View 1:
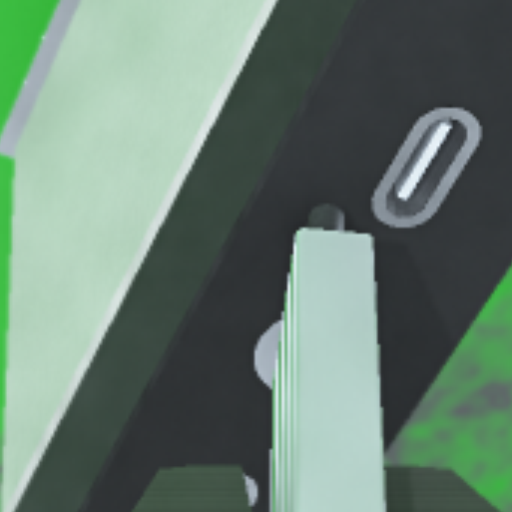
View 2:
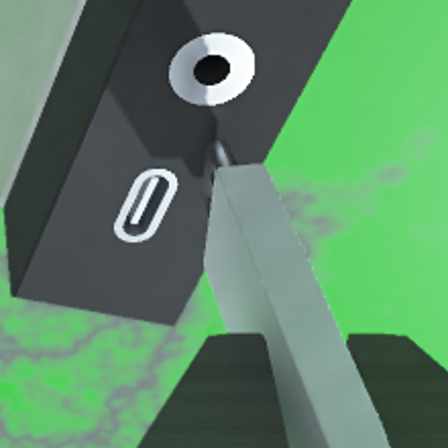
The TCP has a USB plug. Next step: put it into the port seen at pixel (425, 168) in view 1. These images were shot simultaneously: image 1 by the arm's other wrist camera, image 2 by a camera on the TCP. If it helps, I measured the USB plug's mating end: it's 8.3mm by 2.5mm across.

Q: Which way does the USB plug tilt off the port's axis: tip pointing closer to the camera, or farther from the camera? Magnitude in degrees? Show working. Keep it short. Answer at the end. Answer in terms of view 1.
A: Tip at (320, 250)
20 mm back along its center line: (322, 426)
If it were straight, that would be at (350, 436)
The difference has a component of 13.0 px closer to the camera
At about 11.56 px/mm, that's 13.0 / 11.56 = 1.1 mm
Its tail end leans asin(1.1 / 20) = 3° that way, so its tip points farther from the camera
Final answer: 3° farther
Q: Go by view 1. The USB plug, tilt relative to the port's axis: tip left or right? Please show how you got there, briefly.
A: Tip at (320, 250)
20 mm back along its center line: (322, 426)
If it were straight, that would be at (350, 436)
The difference has a component of 24.9 px left
At about 15.88 px/mm, that's 24.9 / 15.88 = 1.6 mm
Its tail end leans asin(1.6 / 20) = 5° that way, so its tip points right
Final answer: Right
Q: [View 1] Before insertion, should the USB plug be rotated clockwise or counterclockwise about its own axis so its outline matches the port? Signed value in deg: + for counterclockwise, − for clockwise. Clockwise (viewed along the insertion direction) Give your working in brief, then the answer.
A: Across its tip, its midline runs from (303, 248) to (338, 252)
Matched to the port, that would run from (304, 244) to (336, 256)
So it's rolled about 18° counterclockwise
Final answer: -18
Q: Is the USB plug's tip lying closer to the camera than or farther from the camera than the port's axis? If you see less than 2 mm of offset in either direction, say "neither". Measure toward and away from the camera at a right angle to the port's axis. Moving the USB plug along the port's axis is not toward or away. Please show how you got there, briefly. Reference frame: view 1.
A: View 1: tip at (320, 250), port at (425, 168)
View 2: tip at (214, 169), port at (145, 205)
Let g be the gap along the axis, d the offset away from view 1's camera, and s the offset to the right in view 1
s ≈ -8.2 mm
In view 1 it looks 3.9 mm out along the axis: 0.58 g + 0.81 d + 0.04 s = 3.9
In view 2 it looks -2.3 mm out along the axis: 0.66 g - 0.75 d + 0.07 s = -2.3
Solving: g = 1.8 mm, d = 3.9 mm
Final answer: Farther
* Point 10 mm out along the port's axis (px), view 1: (445, 253)
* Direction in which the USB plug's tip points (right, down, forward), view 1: [0.16, -0.60, 0.78]
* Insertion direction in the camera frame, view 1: [0.07, -0.64, 0.77]
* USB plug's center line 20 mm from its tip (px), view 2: (269, 305)
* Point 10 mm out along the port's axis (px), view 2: (158, 268)
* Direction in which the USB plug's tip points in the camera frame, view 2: [-0.16, -0.69, 0.71]
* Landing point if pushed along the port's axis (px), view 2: (211, 158)
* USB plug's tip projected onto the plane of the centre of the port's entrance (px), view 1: (318, 235)
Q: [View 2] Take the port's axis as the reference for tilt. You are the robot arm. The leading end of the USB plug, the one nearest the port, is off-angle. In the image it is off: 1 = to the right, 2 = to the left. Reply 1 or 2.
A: 2
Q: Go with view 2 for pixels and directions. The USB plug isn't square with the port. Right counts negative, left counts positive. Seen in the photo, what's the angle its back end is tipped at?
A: -5°
